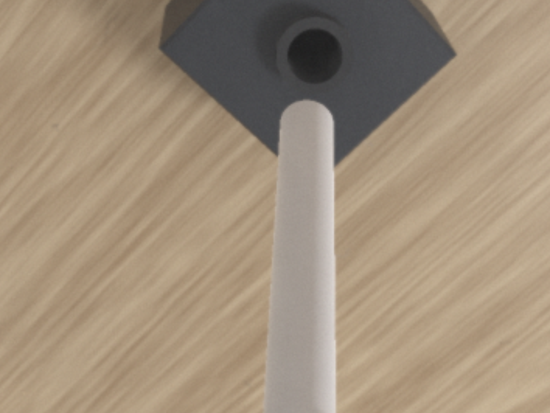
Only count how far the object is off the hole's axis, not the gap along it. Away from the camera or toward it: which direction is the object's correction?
Toward the camera.
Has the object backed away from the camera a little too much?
Yes
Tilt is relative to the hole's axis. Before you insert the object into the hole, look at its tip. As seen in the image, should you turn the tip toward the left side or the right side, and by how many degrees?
The left side, 6.7 degrees
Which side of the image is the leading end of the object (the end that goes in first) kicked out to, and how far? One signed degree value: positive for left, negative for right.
-6.7°
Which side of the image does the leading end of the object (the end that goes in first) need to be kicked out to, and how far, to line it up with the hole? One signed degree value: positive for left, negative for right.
6.7°
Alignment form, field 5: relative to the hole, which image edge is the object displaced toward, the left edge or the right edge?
Left edge
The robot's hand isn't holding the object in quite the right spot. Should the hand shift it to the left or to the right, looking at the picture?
It should shift it to the right.
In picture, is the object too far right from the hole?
No
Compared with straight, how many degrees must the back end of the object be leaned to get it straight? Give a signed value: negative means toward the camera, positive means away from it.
-9.0°
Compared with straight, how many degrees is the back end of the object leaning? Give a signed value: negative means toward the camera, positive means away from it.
+9.0°
